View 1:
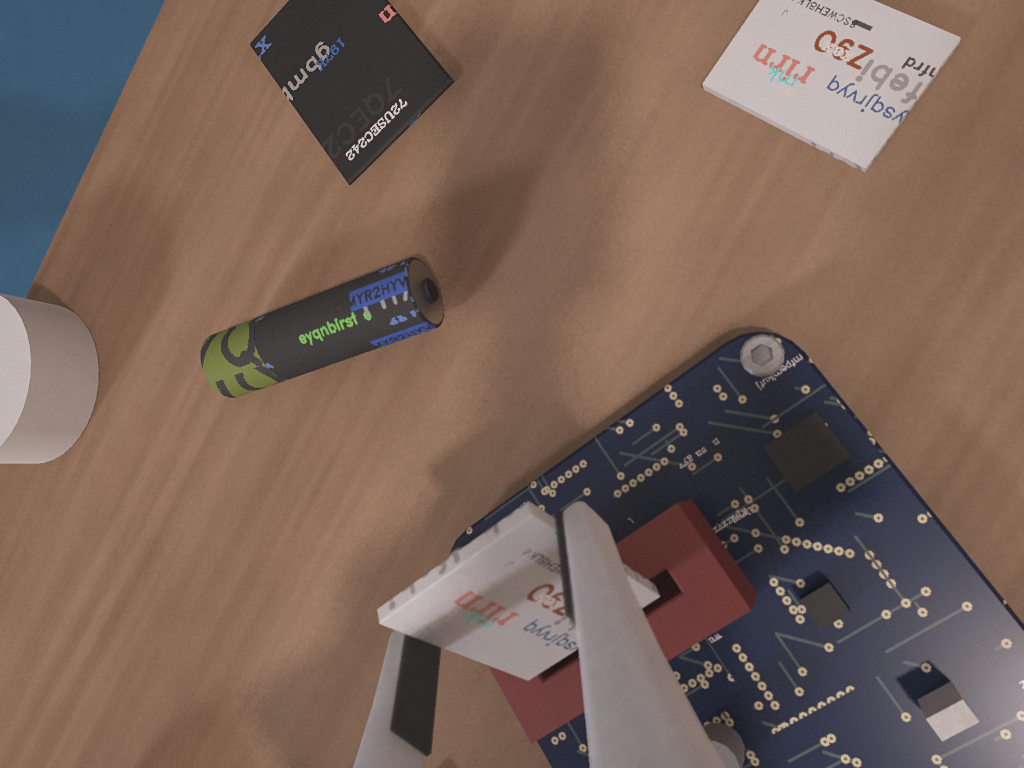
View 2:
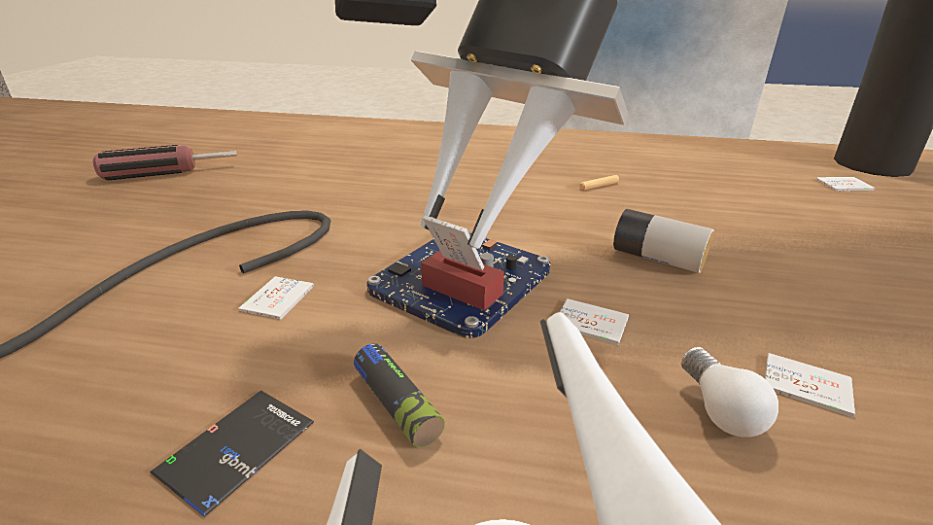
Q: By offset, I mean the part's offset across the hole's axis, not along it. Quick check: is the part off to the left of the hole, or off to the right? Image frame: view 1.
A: It's off to the left.
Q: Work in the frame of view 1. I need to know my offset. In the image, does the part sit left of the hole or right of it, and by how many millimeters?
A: Left of it, 0.9 mm
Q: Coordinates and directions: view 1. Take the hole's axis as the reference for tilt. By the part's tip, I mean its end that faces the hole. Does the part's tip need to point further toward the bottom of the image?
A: No
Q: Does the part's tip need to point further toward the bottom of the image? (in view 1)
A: No
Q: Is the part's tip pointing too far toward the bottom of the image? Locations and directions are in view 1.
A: Yes
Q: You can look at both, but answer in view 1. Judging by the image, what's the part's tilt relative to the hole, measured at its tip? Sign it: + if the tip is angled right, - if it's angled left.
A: 16°
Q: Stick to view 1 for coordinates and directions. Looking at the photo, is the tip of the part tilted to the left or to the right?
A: To the right.
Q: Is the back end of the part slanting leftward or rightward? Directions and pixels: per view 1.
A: It slants leftward.
